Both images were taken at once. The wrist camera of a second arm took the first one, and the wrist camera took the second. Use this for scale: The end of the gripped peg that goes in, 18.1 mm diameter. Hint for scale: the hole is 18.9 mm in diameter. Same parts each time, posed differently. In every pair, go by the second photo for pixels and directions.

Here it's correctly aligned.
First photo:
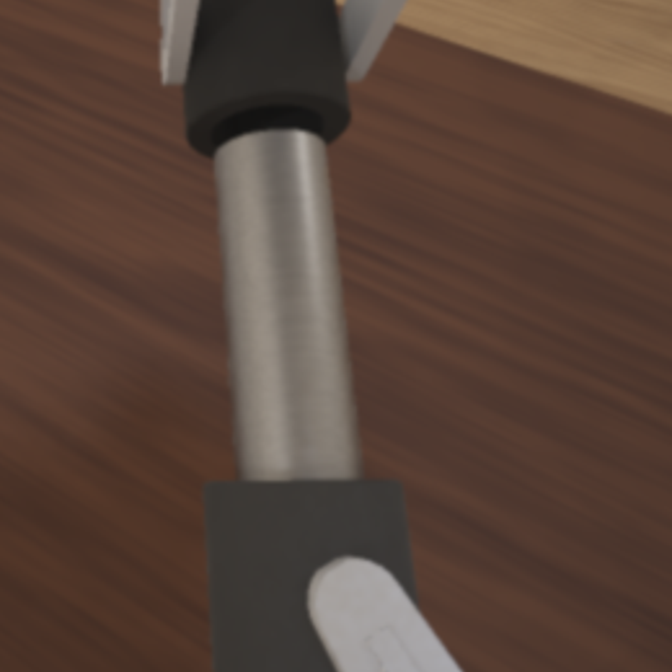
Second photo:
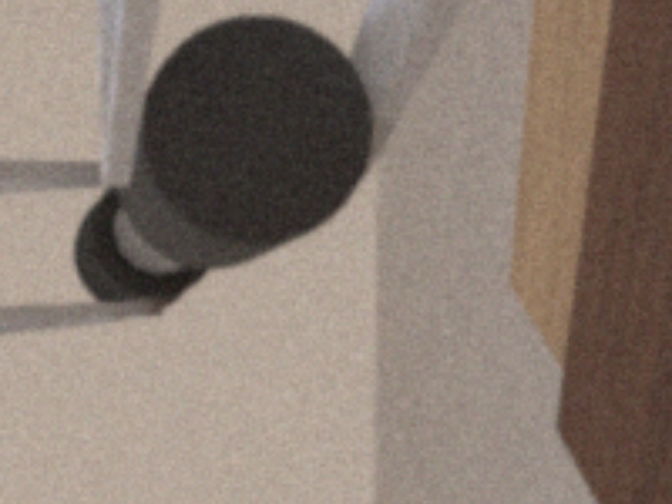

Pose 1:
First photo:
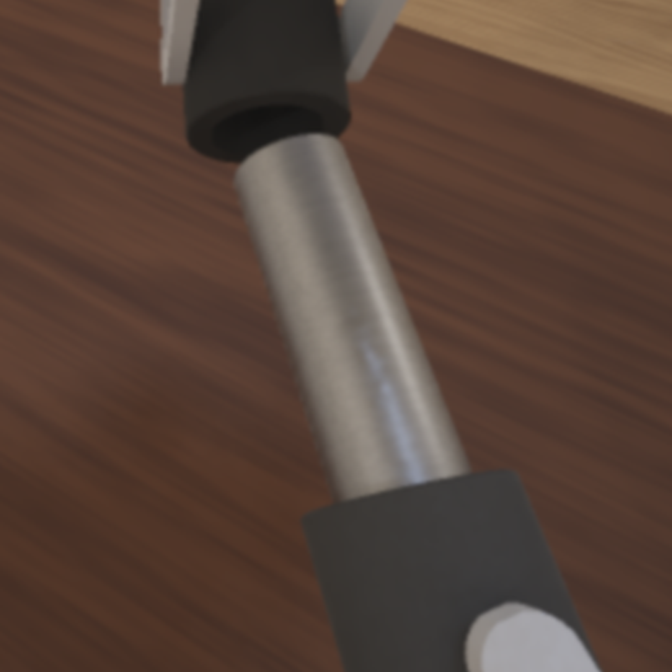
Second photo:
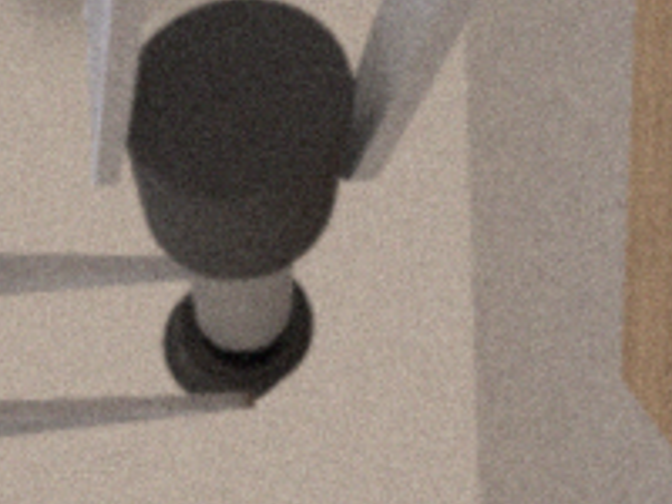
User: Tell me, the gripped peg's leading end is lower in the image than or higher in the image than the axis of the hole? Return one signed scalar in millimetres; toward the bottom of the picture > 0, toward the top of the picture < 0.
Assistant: -2.4
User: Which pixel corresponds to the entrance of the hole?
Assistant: (246, 323)
